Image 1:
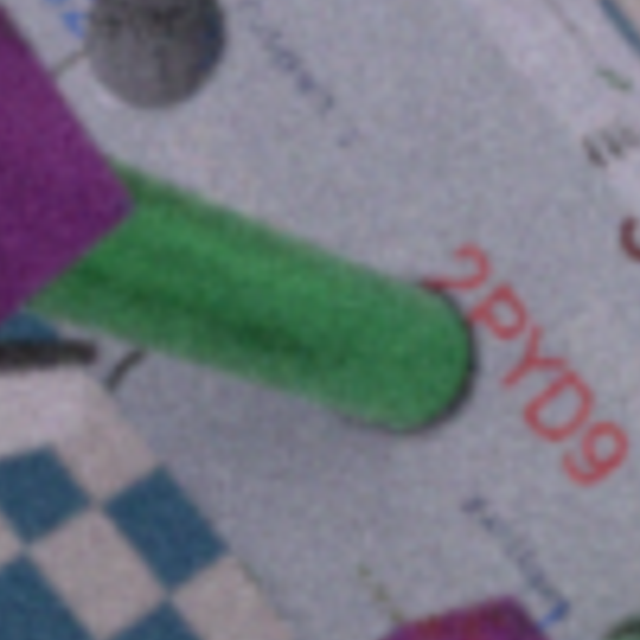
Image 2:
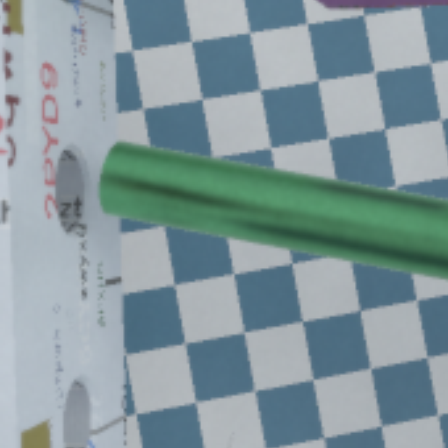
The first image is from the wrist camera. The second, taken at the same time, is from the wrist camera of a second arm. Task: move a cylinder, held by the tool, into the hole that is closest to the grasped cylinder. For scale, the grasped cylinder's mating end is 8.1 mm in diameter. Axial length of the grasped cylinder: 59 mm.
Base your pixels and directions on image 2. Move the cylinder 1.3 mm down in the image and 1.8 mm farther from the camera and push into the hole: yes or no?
No. Swing the cylinder's back end 11° up in the image and 3° farther from the camera, pivoting on its tip. Then make that move, and push it straight in.
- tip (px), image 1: [401, 357]
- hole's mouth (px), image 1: [400, 358]
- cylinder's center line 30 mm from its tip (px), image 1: [127, 254]
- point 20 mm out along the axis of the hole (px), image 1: [257, 364]
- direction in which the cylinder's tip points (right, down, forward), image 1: [0.24, 0.25, 0.94]
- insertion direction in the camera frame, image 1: [0.16, 0.07, 0.98]
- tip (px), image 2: [115, 178]
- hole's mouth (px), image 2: [73, 191]
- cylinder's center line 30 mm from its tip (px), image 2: [385, 228]
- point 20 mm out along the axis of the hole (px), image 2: [251, 188]
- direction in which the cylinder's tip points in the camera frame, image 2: [-0.96, -0.18, 0.20]
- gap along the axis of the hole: 5.5 mm
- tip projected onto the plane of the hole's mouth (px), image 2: [66, 179]
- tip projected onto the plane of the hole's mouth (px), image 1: [436, 356]
